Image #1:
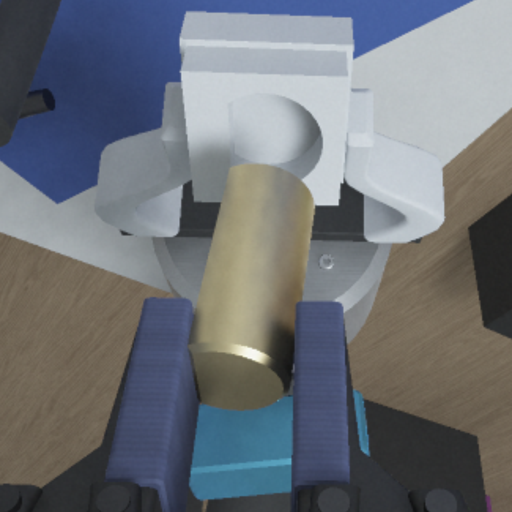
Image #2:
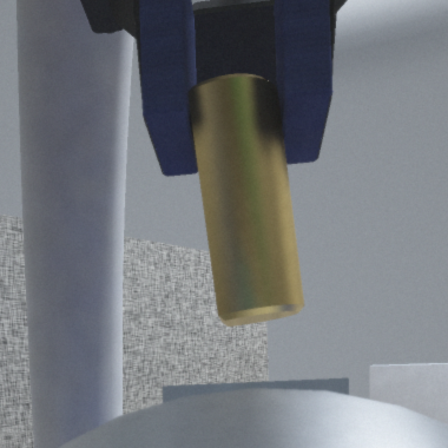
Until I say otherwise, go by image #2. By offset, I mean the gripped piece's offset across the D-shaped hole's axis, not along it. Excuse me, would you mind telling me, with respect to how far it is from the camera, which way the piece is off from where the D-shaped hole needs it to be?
Too near the camera
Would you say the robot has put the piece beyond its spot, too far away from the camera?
No
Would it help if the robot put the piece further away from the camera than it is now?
Yes
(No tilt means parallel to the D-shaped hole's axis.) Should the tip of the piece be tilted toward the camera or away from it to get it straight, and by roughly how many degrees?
Toward the camera, 7°
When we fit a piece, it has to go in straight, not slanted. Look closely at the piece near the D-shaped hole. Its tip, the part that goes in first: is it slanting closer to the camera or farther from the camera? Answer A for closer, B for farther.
B
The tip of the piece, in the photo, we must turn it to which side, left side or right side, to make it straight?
left
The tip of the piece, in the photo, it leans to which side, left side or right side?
right
